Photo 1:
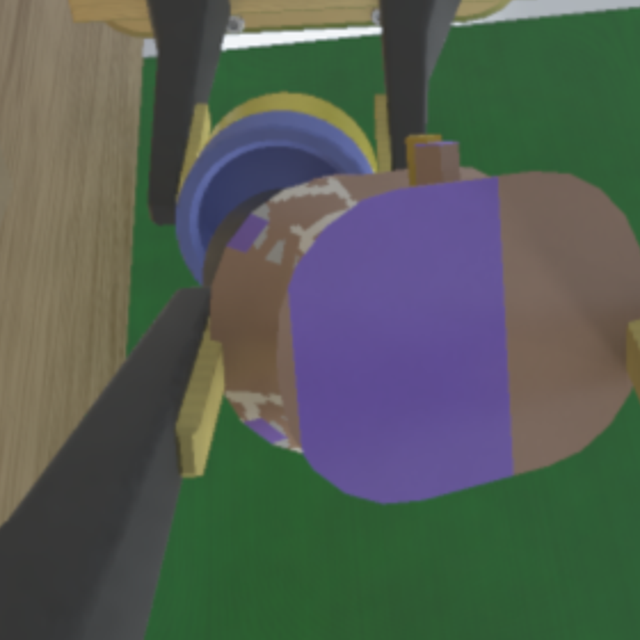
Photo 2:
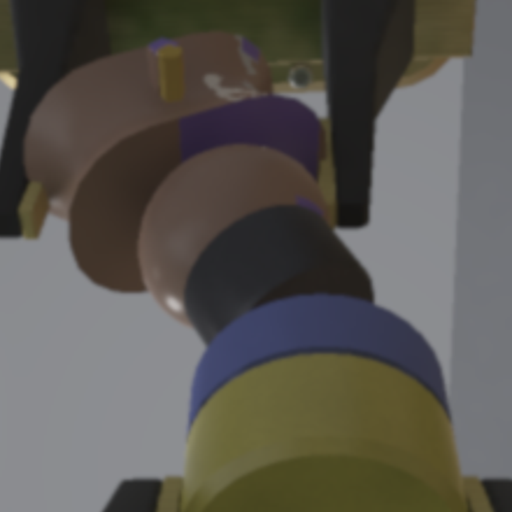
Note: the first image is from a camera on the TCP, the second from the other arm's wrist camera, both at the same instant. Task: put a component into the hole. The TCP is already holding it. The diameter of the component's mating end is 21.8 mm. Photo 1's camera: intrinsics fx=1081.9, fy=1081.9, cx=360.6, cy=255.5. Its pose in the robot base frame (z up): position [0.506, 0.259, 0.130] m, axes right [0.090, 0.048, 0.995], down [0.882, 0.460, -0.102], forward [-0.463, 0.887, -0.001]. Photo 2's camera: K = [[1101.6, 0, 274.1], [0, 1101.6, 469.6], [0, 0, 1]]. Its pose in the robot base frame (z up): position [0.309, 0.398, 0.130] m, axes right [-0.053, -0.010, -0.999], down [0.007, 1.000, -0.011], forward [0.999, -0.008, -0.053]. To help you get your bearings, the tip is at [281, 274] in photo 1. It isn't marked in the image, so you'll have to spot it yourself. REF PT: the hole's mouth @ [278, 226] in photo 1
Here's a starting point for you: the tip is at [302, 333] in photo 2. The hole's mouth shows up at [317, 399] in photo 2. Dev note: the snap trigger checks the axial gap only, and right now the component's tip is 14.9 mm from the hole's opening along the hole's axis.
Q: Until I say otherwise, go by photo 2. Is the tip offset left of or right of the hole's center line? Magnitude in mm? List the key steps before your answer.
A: Tip at [302, 333], hole at [317, 399]
Gap along the axis ≈ 14.9 mm
Pushed straight in, it lands at [305, 409]
Its miss has a component of 13.0 px left
Scale that way ≈ 8.83 px/mm
Offset = 13.0 / 8.83 = 1.5 mm
Answer: 1.5 mm left
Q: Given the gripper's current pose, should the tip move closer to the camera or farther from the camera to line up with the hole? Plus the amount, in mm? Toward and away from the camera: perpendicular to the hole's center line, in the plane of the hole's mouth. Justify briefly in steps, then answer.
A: Photo 2: tip at [302, 333], hole at [317, 399]
Photo 1: tip at [281, 274], hole at [278, 226]
Let g be the gap along the axis, d the offset away from photo 2's camera, and s the offset to the right in photo 2
s ≈ -1.5 mm
In photo 2 it looks 8.3 mm out along the axis: 0.63 g - 0.78 d - 0.01 s = 8.3
In photo 1 it looks 5.7 mm out along the axis: 0.32 g + 0.92 d + 0.23 s = 5.7
Solving: g = 14.9 mm, d = 1.4 mm
Answer: 1.4 mm closer
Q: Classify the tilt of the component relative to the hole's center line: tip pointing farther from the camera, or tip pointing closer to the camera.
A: Farther
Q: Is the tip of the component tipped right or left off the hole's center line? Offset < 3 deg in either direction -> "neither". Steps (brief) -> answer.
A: Tip at [302, 333]
30 mm back along its center line: [198, 192]
If it were straight, that would be at [298, 211]
The difference has a component of 97.2 px left
At about 7.09 px/mm, that's 97.2 / 7.09 = 13.7 mm
Its rear end leans asin(13.7 / 30) = 27° that way, so its tip points right
Answer: Right
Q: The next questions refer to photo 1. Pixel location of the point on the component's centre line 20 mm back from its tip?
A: [353, 295]
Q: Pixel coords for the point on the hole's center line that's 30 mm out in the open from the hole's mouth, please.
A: [259, 309]
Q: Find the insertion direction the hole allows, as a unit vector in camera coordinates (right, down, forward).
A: [0.00, -0.33, 0.94]
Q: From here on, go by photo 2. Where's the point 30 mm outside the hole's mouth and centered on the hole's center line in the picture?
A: [311, 257]
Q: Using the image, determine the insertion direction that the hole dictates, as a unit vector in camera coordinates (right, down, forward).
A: [0.00, 0.68, -0.74]
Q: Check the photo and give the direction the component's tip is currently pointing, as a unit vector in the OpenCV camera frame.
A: [0.47, 0.71, -0.52]
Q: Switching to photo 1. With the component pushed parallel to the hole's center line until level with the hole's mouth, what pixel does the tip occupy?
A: [289, 236]
